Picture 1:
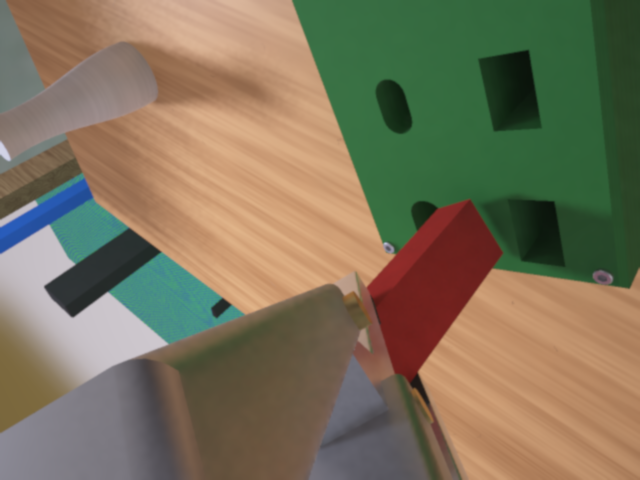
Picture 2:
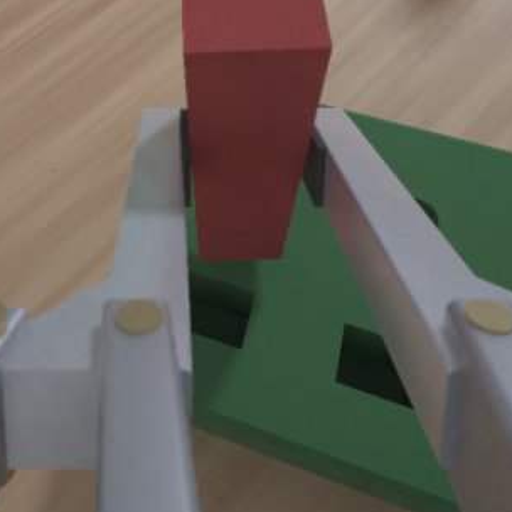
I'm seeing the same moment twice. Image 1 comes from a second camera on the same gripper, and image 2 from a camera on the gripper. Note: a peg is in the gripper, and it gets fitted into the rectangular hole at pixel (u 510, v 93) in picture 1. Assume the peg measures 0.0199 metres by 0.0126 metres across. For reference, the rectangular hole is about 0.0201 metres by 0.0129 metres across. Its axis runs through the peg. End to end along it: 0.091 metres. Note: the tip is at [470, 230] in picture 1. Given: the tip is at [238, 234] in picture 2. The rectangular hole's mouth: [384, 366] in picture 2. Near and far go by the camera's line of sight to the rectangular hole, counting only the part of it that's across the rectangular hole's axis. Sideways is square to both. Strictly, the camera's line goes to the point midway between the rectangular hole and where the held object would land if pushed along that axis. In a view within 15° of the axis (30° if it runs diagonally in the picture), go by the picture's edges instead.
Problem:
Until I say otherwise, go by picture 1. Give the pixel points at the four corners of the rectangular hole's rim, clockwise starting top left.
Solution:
[478, 58], [528, 49], [542, 128], [493, 131]
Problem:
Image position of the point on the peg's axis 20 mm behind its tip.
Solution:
[437, 270]
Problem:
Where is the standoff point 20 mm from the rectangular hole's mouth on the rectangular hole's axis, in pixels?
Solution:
[473, 129]
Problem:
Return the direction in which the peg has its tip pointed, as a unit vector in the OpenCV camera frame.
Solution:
[0.62, -0.58, 0.53]
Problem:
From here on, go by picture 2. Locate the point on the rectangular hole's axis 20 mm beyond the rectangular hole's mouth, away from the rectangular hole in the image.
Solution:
[404, 349]
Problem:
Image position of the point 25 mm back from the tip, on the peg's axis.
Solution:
[240, 195]
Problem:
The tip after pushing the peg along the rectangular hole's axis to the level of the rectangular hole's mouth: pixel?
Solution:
[237, 243]
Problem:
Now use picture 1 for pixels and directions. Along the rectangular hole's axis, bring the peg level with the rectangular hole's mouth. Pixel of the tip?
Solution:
[480, 217]
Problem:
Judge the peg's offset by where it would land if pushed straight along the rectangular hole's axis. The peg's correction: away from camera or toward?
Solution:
Toward the camera.
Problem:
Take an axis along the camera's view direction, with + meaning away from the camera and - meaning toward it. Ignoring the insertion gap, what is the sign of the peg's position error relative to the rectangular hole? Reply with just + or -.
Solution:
+
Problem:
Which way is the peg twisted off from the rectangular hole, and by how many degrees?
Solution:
Counterclockwise, 19°
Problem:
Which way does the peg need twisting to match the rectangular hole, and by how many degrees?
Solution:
Clockwise, 19°
